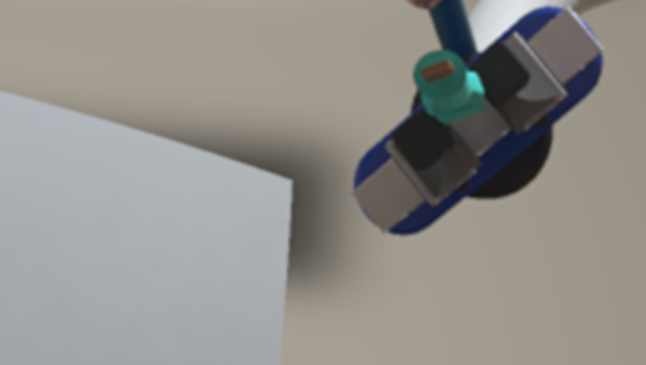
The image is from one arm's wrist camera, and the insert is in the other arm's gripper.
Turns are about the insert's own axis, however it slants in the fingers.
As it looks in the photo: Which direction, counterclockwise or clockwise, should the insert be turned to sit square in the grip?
counterclockwise
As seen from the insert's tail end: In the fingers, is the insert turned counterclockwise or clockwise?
counterclockwise
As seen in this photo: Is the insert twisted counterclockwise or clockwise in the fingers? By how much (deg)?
20 degrees clockwise
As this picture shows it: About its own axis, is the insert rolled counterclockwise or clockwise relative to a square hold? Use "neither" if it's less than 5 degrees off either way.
clockwise
